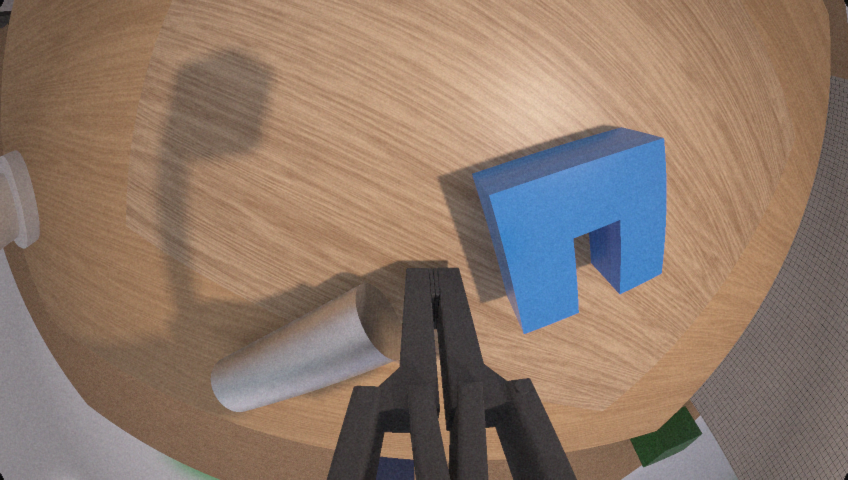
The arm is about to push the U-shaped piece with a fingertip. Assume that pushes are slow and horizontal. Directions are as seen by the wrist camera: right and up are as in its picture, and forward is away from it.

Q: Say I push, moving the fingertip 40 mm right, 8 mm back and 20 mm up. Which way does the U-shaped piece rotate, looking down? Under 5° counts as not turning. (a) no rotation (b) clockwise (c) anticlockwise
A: a

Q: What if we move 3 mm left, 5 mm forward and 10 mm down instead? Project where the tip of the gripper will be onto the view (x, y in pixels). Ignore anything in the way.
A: [424, 307]

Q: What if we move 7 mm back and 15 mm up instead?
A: [432, 253]
